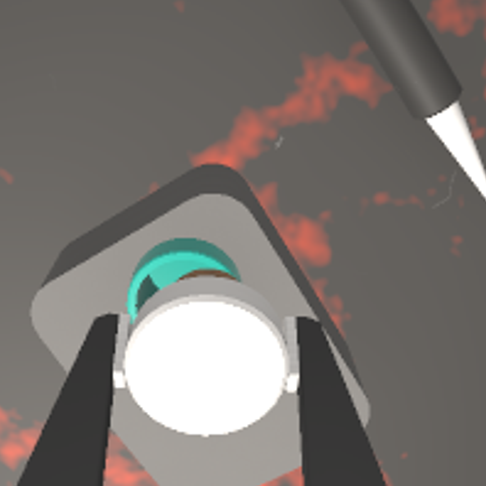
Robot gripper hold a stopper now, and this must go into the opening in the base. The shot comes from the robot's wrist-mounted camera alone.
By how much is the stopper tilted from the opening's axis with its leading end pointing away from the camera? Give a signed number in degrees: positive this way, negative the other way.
0
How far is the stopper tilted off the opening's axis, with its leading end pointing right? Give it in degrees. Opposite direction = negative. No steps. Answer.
0
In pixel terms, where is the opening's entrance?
(184, 305)
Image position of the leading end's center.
(207, 307)
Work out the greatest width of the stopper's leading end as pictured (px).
85
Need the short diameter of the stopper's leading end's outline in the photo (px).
75
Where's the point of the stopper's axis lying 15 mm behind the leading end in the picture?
(207, 338)
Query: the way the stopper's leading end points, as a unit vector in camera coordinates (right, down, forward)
[0.05, -0.24, 0.97]
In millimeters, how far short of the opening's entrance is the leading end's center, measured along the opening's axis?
2.9 mm
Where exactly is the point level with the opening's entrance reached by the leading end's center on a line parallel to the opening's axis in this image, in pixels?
(207, 301)
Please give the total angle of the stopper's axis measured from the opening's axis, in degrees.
0
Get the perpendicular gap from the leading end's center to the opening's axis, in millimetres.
5.4
